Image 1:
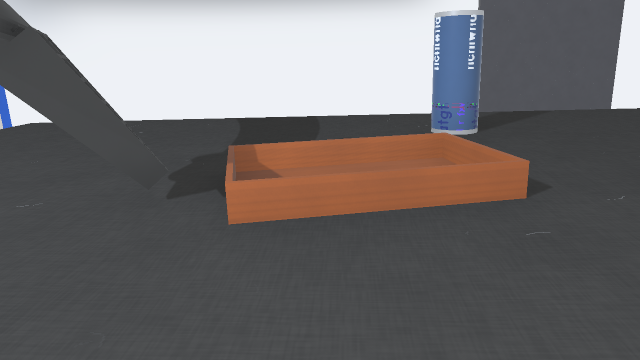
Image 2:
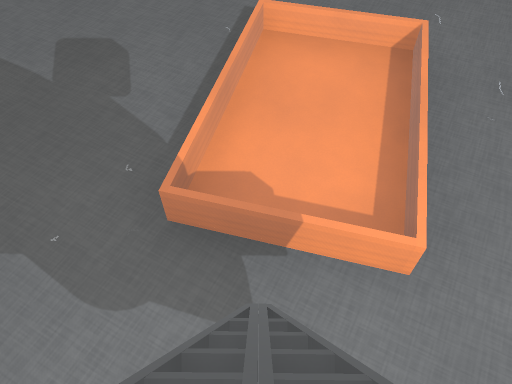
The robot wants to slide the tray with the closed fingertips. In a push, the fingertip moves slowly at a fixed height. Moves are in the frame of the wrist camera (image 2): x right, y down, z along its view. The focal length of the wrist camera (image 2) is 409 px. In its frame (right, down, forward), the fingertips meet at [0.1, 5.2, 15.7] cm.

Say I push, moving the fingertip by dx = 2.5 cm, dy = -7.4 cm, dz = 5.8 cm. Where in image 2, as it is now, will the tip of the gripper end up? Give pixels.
[304, 149]

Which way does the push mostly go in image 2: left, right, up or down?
up

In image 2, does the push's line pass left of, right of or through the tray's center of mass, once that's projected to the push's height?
Through it

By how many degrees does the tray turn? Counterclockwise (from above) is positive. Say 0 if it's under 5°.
0

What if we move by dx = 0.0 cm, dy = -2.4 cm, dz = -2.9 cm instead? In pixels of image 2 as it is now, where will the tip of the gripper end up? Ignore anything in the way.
[258, 279]

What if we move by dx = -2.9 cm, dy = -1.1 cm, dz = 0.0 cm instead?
[181, 297]
